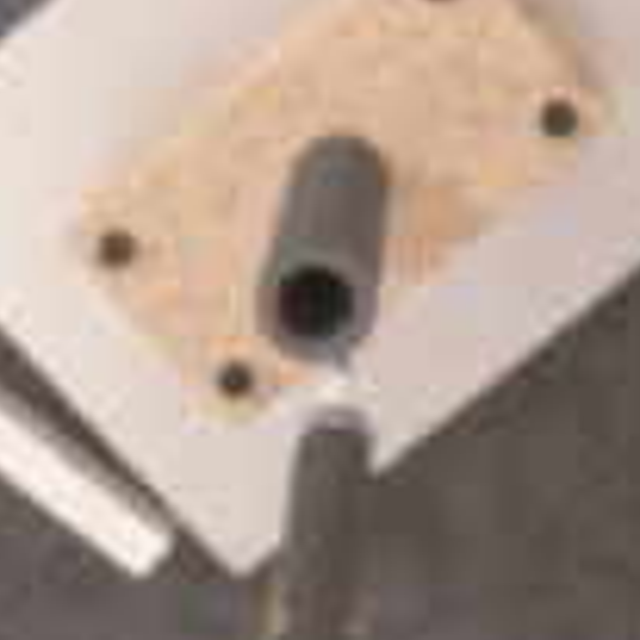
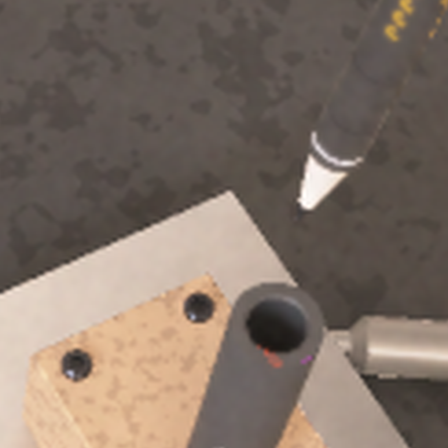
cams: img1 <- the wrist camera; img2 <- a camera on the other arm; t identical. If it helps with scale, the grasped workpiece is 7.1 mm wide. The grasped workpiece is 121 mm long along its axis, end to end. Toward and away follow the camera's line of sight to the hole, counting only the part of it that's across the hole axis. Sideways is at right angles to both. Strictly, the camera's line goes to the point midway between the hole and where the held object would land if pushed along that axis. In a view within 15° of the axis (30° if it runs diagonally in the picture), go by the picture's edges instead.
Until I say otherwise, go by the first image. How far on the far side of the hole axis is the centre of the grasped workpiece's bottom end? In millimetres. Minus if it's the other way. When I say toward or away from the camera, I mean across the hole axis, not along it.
-2.1

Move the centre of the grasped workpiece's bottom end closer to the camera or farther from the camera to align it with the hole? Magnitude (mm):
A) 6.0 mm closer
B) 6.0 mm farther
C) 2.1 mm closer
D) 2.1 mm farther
D

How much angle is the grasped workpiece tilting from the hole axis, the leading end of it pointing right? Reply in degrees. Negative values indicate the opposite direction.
-1

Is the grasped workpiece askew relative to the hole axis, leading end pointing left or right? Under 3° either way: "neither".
neither

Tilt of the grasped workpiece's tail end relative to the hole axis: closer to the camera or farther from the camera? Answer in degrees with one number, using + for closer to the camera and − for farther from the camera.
-5

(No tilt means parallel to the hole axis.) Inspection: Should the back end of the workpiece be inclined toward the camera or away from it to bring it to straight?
The back end should be inclined 5° toward the camera.
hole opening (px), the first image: (315, 305)
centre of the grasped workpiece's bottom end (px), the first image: (343, 360)
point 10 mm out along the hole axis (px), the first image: (309, 336)
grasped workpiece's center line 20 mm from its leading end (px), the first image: (333, 458)
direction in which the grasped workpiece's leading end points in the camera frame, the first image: [0.03, -0.28, 0.96]
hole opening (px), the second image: (277, 324)
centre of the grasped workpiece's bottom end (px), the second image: (298, 218)
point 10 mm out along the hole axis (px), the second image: (290, 288)
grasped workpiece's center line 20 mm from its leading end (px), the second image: (344, 133)
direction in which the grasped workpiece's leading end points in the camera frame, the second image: [-0.15, 0.56, 0.81]
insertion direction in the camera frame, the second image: [-0.05, 0.58, 0.81]
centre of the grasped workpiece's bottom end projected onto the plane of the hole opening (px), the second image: (271, 297)
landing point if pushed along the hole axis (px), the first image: (353, 292)

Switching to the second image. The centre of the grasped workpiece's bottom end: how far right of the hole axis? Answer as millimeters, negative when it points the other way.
-2.1

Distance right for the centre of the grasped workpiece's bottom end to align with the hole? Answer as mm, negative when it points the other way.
+2.1
